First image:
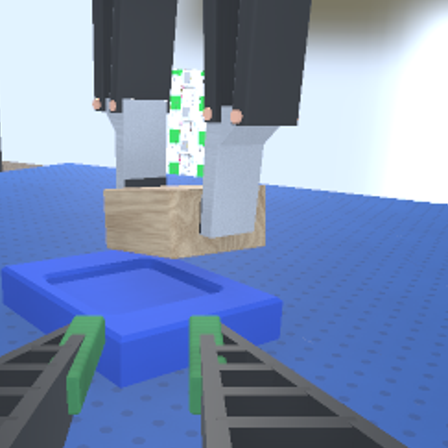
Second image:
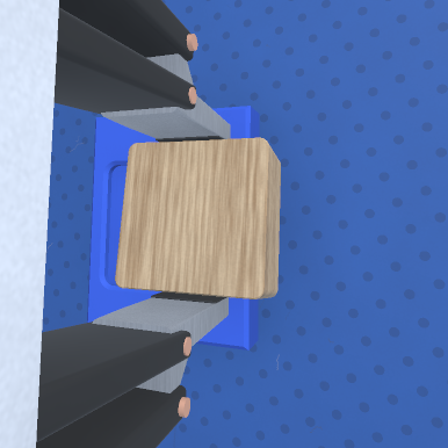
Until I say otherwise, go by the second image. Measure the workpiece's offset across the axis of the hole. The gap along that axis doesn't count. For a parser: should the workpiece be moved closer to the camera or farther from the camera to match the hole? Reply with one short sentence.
It should be moved farther from the camera.
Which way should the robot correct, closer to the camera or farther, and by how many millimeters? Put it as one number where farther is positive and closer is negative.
+29.7 mm
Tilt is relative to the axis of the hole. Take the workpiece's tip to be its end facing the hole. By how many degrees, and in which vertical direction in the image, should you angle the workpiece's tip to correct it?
8° up
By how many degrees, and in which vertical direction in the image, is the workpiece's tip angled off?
8° down
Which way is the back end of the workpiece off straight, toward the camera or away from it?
Toward the camera, by 2°.
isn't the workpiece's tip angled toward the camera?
no
